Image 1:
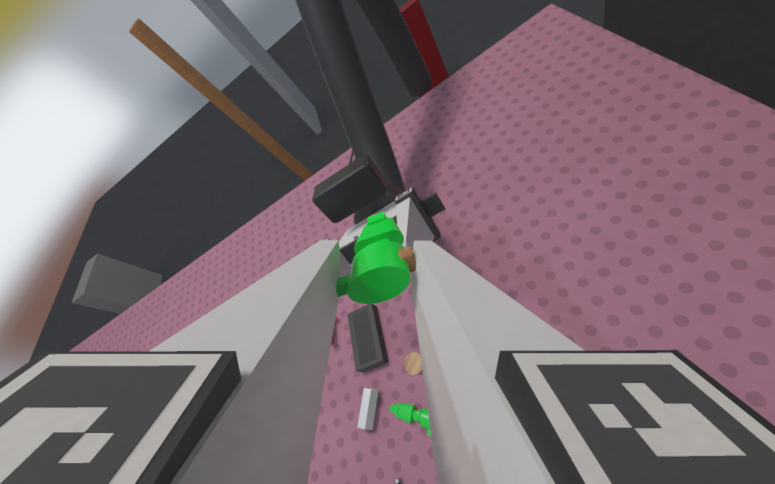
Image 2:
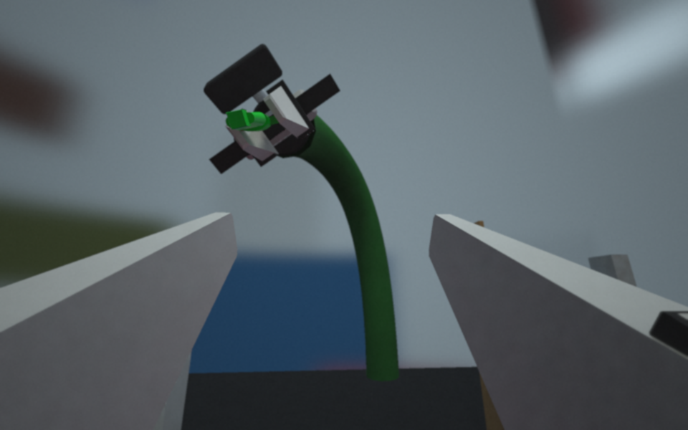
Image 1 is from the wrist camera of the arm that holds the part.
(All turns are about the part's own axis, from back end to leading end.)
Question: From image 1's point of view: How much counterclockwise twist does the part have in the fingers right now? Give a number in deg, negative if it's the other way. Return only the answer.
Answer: 21
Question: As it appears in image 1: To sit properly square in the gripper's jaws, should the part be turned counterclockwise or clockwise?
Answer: Clockwise
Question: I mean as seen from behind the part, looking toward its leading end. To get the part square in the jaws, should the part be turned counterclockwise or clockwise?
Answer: Clockwise
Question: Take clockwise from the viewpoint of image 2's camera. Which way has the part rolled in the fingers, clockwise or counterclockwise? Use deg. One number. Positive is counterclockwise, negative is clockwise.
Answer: -21
